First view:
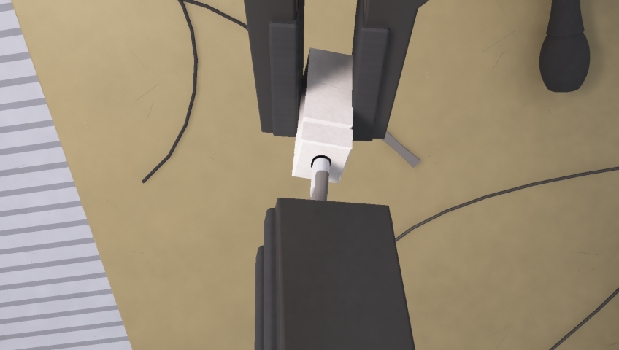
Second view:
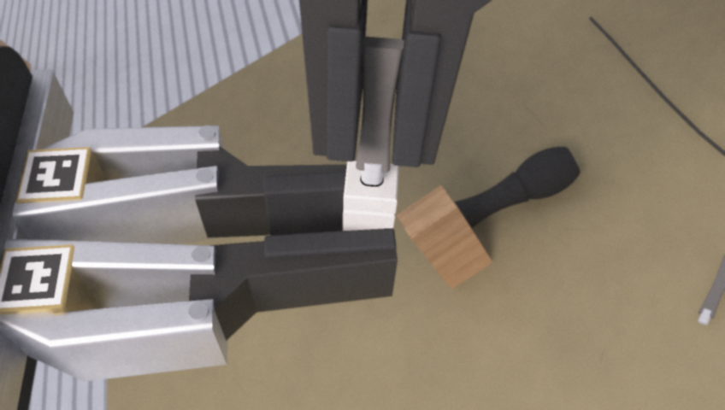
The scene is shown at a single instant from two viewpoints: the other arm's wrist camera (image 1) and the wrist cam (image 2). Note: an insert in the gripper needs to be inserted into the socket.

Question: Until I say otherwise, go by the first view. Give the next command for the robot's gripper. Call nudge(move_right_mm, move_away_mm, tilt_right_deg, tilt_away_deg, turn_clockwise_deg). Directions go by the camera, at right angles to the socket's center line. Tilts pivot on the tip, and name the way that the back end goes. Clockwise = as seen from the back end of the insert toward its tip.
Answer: nudge(0.0, 0.0, 0, 0, 0)
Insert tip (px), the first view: [320, 164]
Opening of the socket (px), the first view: [321, 163]
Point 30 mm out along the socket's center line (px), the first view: [313, 282]
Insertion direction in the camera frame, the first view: [0.06, -0.78, 0.63]
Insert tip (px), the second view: [371, 178]
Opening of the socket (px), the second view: [371, 179]
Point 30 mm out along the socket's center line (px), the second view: [378, 96]
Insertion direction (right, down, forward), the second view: [-0.04, 0.55, 0.83]
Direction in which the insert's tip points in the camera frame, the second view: [-0.04, 0.55, 0.83]
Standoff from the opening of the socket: 0 mm
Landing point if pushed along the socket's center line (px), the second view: [371, 179]
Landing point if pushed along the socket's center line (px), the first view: [321, 163]
